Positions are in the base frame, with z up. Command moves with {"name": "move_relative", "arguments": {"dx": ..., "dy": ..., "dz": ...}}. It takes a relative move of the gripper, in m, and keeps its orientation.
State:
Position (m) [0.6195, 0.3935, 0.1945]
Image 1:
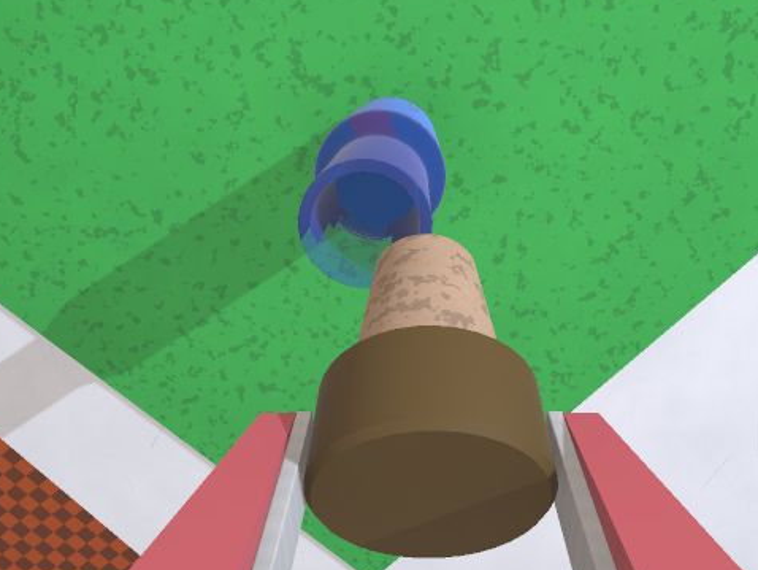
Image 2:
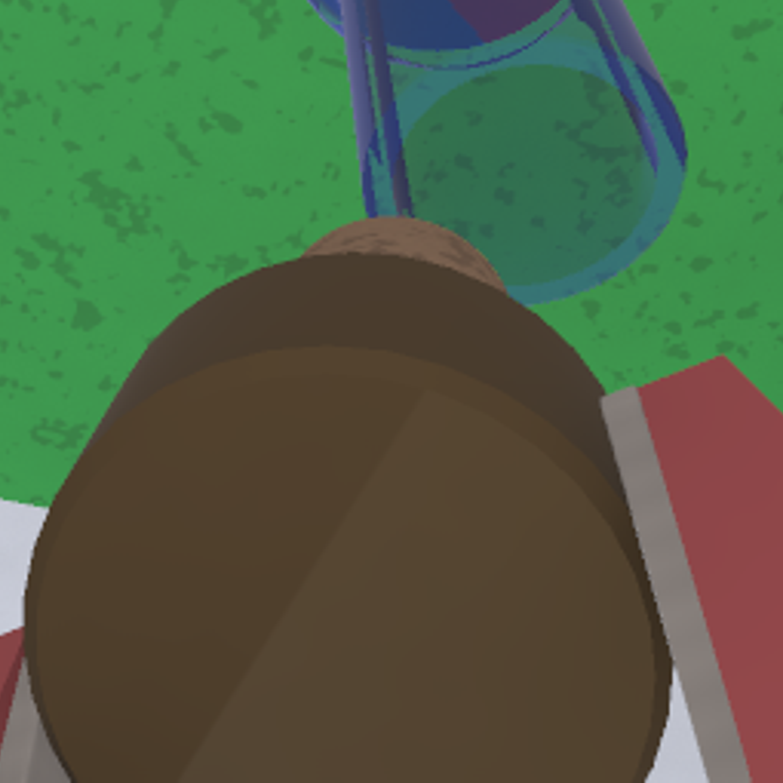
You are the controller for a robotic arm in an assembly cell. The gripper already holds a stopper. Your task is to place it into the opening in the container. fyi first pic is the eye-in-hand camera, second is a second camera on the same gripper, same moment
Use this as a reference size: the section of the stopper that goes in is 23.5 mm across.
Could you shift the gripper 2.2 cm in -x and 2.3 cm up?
{"name": "move_relative", "arguments": {"dx": -0.0220, "dy": 0.0000, "dz": 0.0230}}
